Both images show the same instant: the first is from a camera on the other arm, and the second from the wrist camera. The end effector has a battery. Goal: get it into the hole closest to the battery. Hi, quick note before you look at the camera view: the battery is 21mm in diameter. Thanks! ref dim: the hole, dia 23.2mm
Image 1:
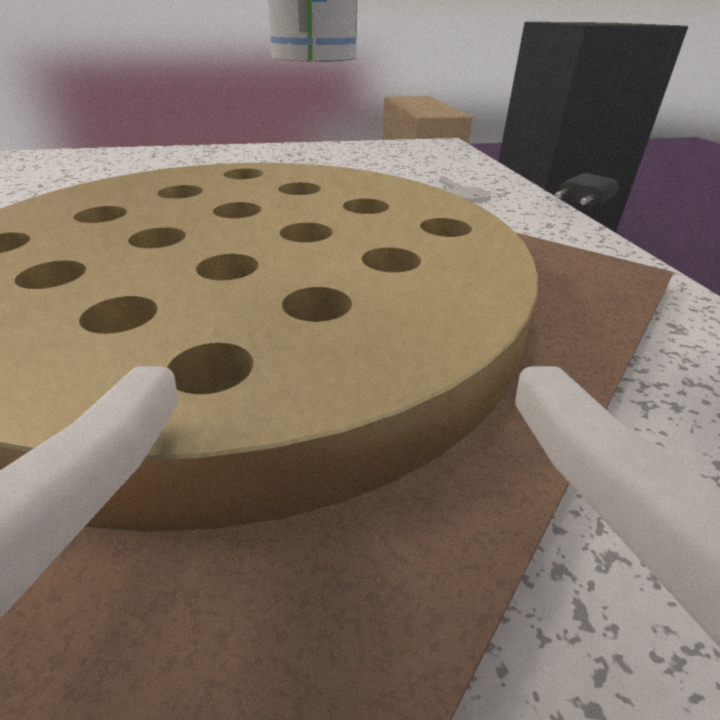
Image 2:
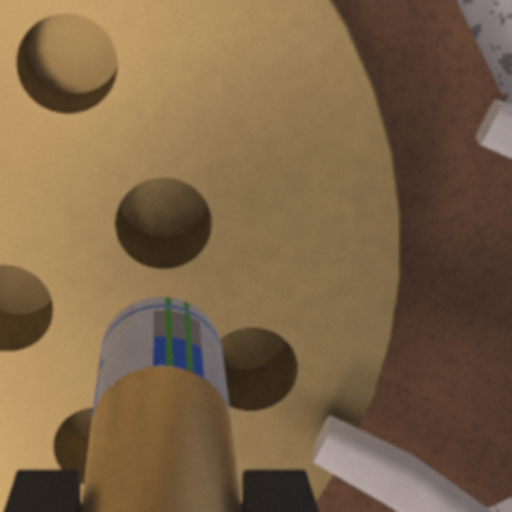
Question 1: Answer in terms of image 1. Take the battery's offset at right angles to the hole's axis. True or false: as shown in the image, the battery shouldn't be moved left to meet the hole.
False
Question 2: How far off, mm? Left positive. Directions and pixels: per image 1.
-1 mm
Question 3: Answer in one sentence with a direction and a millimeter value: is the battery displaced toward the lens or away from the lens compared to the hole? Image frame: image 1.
It is displaced 1 mm away from the lens.
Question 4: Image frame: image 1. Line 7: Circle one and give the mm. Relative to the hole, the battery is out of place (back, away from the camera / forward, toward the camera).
Back, away from the camera, 1 mm
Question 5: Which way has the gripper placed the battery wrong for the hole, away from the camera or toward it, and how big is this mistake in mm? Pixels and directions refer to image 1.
Away from the camera, 1 mm.
